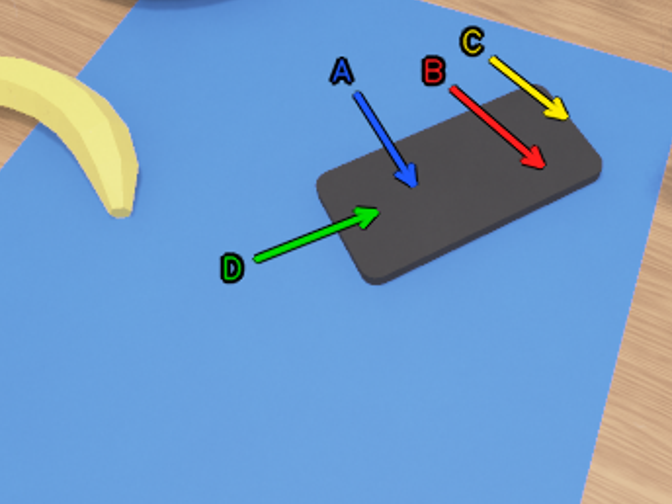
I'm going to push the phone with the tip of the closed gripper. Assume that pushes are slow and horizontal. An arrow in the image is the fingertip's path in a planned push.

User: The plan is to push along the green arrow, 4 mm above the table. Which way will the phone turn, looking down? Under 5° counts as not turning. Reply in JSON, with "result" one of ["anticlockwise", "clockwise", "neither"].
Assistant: {"result": "neither"}

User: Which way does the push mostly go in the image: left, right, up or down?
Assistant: right

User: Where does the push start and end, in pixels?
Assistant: From (257, 259) to (374, 212)
